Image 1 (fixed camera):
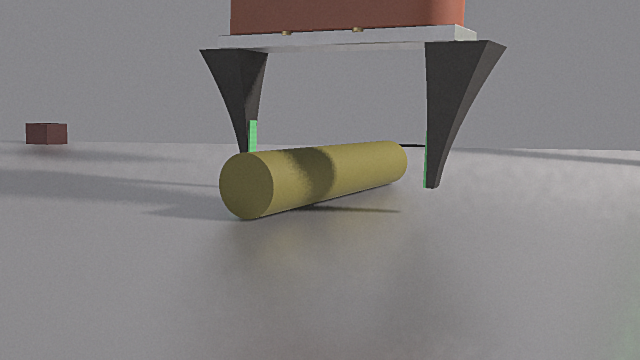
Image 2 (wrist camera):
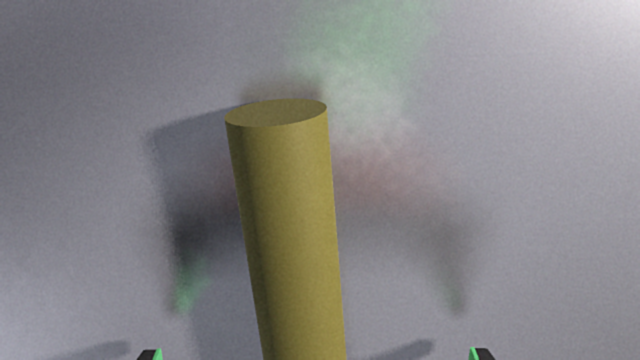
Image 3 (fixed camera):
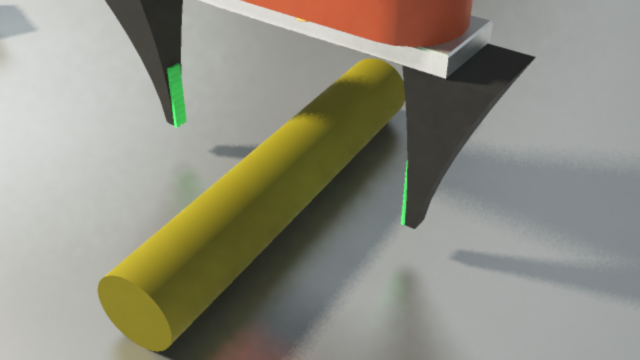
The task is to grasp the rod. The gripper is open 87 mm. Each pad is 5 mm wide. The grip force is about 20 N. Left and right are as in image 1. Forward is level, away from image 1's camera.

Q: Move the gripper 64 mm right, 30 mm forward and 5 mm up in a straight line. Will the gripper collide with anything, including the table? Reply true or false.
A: true
